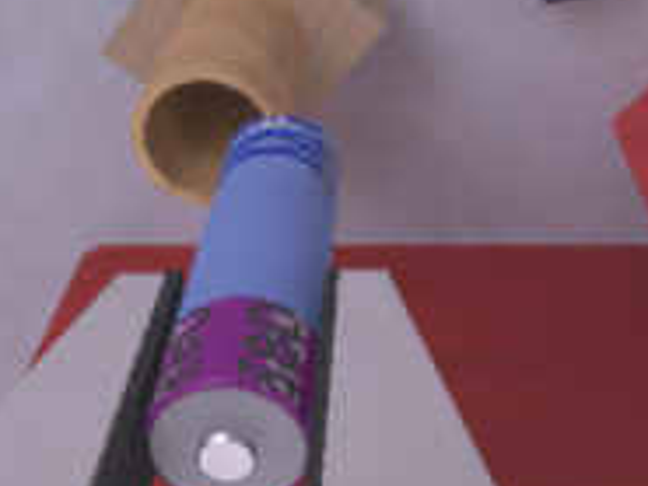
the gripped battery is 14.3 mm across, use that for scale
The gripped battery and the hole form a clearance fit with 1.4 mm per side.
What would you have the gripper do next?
Move the gripped battery 10.3 mm to the left and 3.7 mm further from the camera. Then guide it straight in.
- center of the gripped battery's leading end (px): (283, 164)
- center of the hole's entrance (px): (207, 139)
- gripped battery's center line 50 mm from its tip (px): (228, 449)
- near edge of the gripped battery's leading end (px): (298, 115)
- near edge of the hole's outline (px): (221, 83)
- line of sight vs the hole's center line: 28.6°
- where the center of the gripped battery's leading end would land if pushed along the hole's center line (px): (289, 136)
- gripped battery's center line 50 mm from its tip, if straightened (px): (228, 449)
